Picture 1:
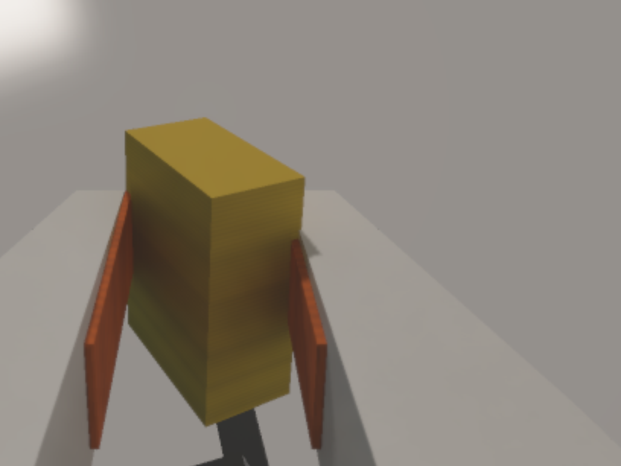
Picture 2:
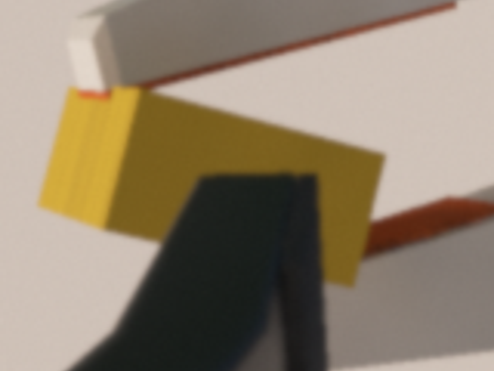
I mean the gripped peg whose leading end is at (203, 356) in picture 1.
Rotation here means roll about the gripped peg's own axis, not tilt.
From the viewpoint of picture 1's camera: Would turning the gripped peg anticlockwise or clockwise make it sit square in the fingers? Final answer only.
clockwise

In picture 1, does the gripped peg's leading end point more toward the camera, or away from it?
away

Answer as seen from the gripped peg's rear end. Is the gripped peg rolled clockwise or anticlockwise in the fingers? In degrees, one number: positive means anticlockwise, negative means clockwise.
29
